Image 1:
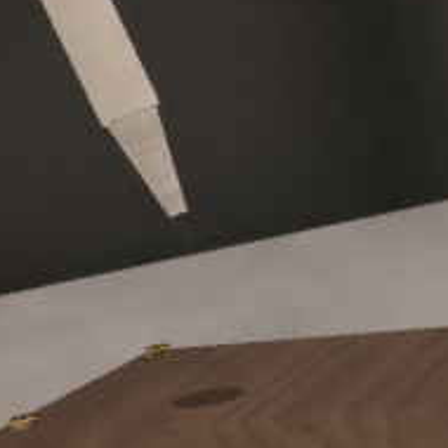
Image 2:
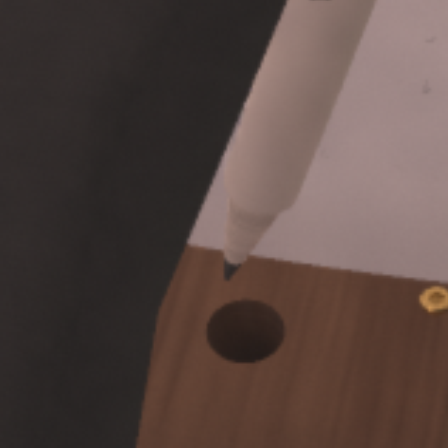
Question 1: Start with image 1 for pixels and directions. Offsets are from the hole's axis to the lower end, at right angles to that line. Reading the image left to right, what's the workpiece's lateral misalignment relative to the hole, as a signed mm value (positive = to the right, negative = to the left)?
+2.5 mm
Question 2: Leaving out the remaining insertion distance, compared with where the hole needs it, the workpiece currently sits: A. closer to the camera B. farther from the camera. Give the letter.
B
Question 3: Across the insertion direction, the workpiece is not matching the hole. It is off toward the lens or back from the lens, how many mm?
Back from the lens, 6.2 mm.
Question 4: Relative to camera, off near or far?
Far
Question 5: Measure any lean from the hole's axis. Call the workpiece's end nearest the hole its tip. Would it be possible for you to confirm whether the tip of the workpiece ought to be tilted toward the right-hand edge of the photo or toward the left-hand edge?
It ought to be tilted toward the left-hand edge.
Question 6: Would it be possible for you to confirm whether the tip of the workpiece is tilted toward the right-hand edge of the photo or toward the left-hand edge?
It is tilted toward the right-hand edge.
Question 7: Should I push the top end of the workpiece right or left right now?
Right
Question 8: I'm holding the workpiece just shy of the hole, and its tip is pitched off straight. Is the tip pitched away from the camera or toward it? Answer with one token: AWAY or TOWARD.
TOWARD
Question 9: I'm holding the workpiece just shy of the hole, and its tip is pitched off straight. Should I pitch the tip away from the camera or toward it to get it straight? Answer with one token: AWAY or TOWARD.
AWAY
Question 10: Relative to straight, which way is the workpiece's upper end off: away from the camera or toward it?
Its upper end is off away from the camera.
